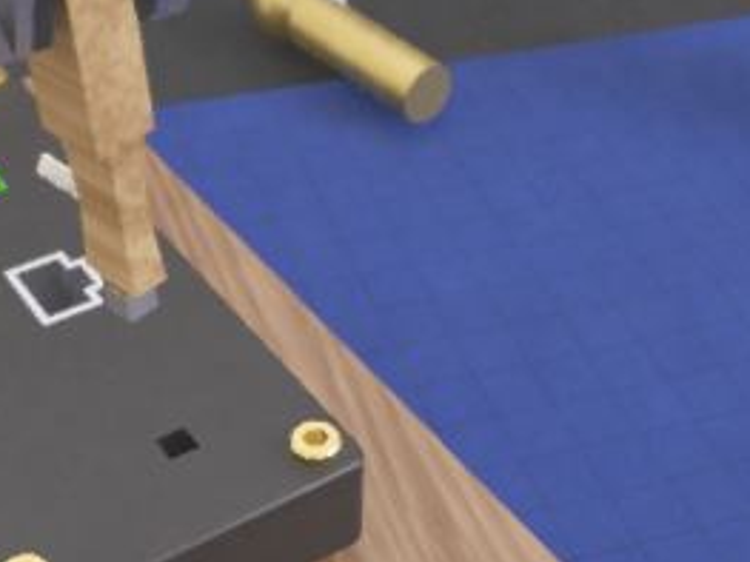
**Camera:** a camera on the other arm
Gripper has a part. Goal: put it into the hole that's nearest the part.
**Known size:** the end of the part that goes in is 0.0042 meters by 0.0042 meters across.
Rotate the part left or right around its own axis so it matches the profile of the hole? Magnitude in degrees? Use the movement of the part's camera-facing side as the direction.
Unclear from this view: somewhere between 38 deg left and 8 deg left. A closer look or another angle would help.
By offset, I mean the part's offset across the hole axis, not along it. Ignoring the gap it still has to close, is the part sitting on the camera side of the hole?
Yes
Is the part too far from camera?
No
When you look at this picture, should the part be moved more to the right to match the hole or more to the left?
right
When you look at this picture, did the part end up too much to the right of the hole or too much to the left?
left
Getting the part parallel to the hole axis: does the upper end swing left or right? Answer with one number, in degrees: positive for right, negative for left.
3
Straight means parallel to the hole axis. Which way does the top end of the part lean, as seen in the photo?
Left
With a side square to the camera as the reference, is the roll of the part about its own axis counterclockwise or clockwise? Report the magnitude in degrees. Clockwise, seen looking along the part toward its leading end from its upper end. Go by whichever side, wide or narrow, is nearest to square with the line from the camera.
Hard to tell from this view: probably between 9 deg counterclockwise and 39 deg counterclockwise. A closer look or another angle would help.
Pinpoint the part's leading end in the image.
(133, 307)
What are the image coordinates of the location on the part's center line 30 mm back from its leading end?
(90, 87)
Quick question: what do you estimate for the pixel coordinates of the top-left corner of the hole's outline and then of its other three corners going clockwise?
(154, 439), (183, 427), (199, 446), (170, 460)
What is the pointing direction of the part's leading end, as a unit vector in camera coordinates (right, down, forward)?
[0.03, 0.70, 0.71]
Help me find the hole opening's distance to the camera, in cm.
18.0 cm
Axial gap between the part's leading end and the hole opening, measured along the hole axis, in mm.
27.4 mm
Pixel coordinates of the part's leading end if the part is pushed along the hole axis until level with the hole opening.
(154, 465)
